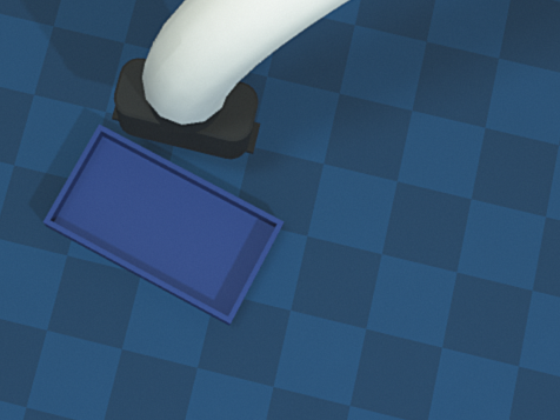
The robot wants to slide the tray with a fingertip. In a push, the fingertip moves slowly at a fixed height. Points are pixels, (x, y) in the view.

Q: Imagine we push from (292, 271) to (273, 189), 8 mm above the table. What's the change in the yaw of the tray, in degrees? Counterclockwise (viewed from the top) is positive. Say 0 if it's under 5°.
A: 23
